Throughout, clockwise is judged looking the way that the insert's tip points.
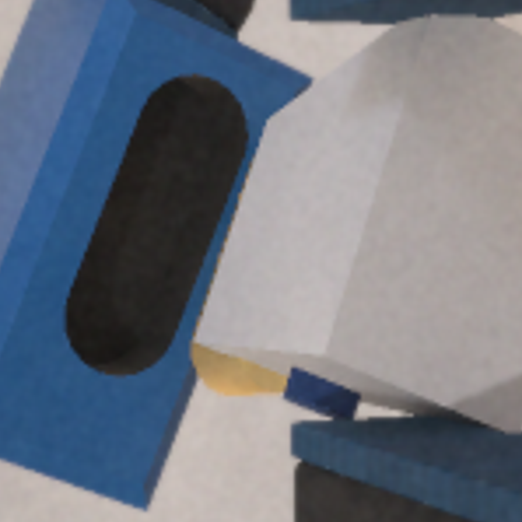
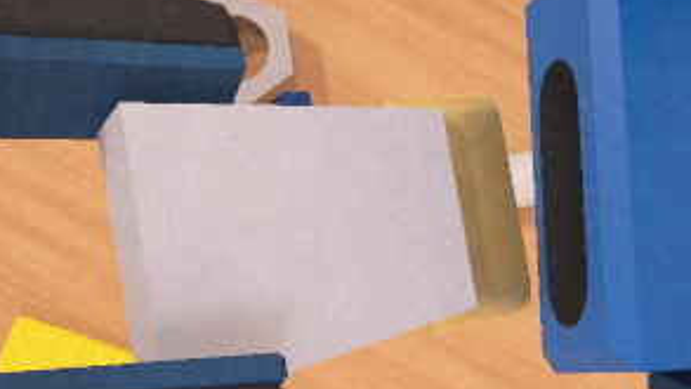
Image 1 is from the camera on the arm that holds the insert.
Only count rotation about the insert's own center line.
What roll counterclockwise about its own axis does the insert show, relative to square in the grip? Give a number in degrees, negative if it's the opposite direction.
-23
